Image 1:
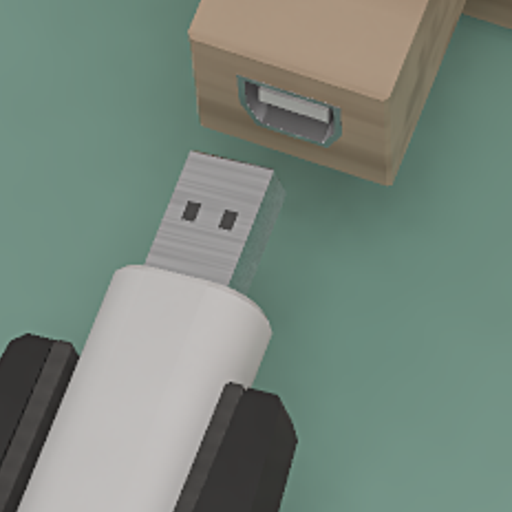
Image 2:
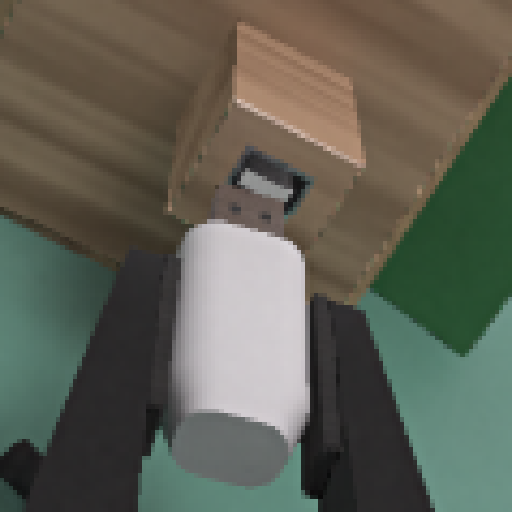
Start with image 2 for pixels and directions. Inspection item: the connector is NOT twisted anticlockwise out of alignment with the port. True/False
False

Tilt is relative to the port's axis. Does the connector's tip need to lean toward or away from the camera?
It needs to lean away from the camera.

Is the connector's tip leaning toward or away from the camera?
It's leaning toward the camera.

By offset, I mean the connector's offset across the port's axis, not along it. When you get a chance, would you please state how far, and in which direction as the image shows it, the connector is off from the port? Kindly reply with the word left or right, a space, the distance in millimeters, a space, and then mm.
left 2.6 mm

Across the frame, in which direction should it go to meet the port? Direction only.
right
